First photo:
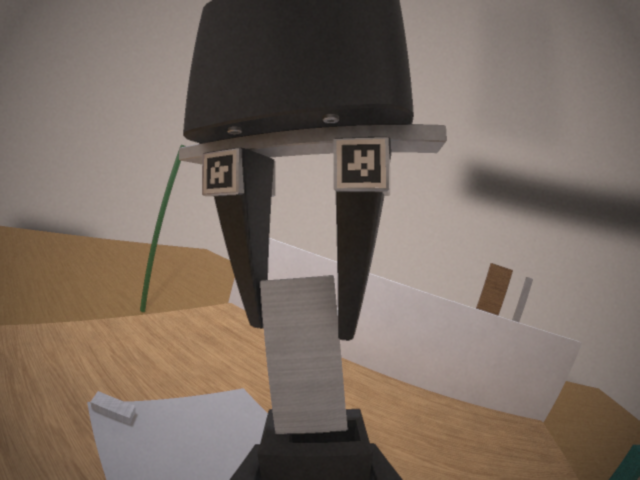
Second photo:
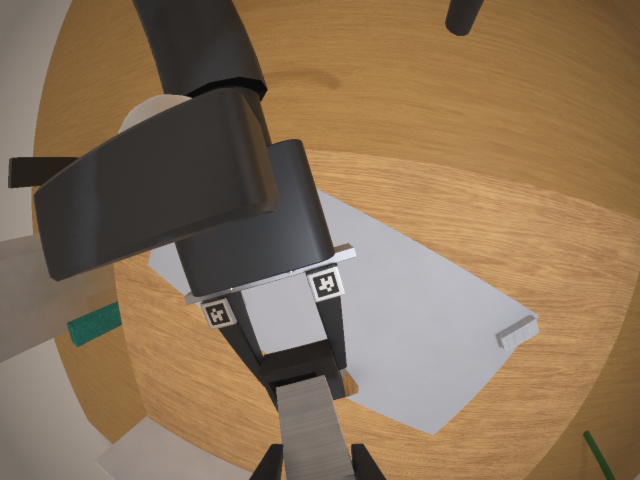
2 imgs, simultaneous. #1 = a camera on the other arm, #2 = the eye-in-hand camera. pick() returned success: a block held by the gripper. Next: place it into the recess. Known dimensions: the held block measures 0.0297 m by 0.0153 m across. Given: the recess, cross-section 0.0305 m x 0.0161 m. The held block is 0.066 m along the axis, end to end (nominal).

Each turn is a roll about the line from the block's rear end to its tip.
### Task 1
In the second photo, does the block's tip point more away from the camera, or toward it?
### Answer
away

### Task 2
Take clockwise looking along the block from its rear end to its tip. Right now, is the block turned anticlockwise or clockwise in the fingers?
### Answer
anticlockwise

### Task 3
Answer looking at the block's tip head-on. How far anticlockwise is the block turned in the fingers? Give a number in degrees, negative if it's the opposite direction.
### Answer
-14

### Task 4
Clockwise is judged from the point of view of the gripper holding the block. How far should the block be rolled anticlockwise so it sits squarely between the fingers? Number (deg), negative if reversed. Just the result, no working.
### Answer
-14

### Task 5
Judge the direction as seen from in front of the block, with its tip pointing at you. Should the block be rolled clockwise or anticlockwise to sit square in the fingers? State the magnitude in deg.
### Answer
14° anticlockwise
